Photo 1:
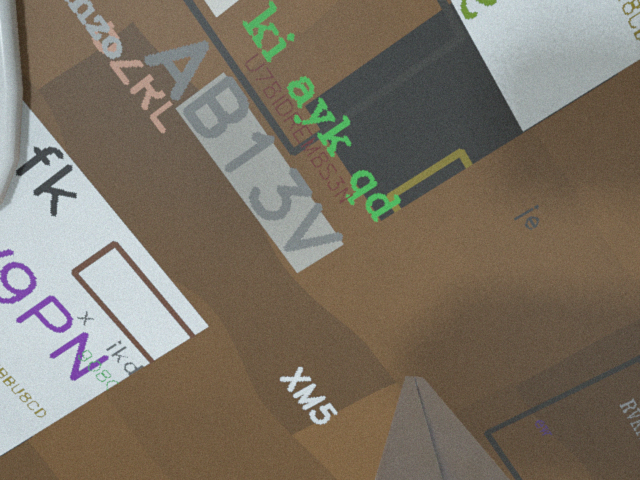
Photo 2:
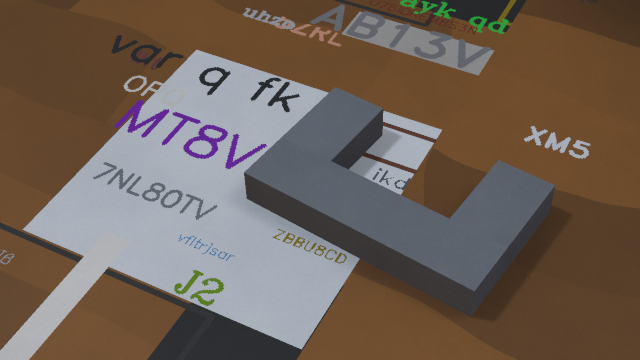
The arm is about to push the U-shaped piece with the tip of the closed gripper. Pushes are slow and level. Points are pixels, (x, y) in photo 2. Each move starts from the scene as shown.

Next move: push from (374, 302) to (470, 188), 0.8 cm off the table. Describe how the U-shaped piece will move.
It slides, and turns counterclockwise by about 40° (seen from above).

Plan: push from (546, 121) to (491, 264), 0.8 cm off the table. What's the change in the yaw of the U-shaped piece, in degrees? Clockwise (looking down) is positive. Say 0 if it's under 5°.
33

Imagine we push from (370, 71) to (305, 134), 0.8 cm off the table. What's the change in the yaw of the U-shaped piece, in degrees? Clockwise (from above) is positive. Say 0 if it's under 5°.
-19

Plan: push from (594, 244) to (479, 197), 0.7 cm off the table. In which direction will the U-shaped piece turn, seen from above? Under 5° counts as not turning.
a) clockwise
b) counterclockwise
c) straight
b

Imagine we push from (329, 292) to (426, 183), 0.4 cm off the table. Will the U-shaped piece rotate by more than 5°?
Yes

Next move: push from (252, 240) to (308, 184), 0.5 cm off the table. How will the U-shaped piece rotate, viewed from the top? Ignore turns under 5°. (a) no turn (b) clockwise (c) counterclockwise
b

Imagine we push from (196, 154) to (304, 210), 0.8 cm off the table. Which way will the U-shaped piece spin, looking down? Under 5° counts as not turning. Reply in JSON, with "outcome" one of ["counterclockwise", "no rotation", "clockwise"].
{"outcome": "counterclockwise"}

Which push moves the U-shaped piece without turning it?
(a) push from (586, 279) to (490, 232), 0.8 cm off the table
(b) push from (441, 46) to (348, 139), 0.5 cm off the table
(a)
